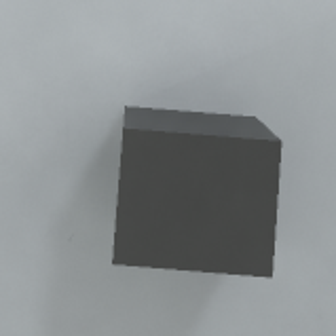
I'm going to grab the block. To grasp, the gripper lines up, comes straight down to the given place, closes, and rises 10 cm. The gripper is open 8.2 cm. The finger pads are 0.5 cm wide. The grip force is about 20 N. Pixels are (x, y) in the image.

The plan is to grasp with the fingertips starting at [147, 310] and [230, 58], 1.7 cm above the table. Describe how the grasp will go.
It's held firmly, and lifts cleanly.
